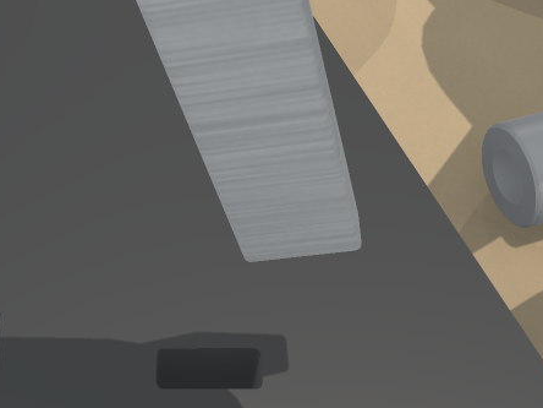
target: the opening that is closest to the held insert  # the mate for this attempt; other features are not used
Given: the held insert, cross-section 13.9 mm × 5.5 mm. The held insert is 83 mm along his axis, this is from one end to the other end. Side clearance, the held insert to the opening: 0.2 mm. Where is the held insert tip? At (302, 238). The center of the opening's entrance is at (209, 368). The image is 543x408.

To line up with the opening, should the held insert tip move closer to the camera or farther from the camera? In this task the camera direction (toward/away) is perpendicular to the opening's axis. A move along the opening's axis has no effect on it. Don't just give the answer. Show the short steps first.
Tip at (302, 238), opening at (209, 368)
Gap along the axis ≈ 28.2 mm
Pushed straight in, it lands at (276, 347)
Its miss has a component of 35.1 px farther from the camera
Scale that way ≈ 6.76 px/mm
Offset = 35.1 / 6.76 = 5.2 mm
So: closer
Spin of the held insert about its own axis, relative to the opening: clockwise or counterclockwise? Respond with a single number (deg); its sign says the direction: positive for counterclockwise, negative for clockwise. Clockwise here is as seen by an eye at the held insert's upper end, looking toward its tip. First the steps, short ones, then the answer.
Across its tip, its midline runs from (251, 244) to (353, 233)
Matched to the opening, that would run from (252, 245) to (353, 232)
So it's rolled about 1° clockwise
So: -1
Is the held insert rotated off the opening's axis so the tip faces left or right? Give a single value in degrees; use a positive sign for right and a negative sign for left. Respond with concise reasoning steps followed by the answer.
Tip at (302, 238)
30 mm back along its center line: (259, 106)
If it were straight, that would be at (339, 81)
The difference has a component of 73.2 px left
At about 10.1 px/mm, that's 73.2 / 10.1 = 7.2 mm
Its upper end leans asin(7.2 / 30) = 14° that way, so its tip points right
So: 14
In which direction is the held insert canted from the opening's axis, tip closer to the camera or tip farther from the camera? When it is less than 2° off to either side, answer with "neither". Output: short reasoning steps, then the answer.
Tip at (302, 238)
30 mm back along its center line: (259, 106)
If it were straight, that would be at (339, 81)
The difference has a component of 32.3 px closer to the camera
At about 7.86 px/mm, that's 32.3 / 7.86 = 4.1 mm
Its upper end leans asin(4.1 / 30) = 8° that way, so its tip points farther from the camera
So: farther
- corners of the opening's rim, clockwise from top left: (155, 348), (260, 348), (263, 389), (156, 389)
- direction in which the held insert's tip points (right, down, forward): [0.23, 0.54, 0.81]
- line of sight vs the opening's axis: 26°
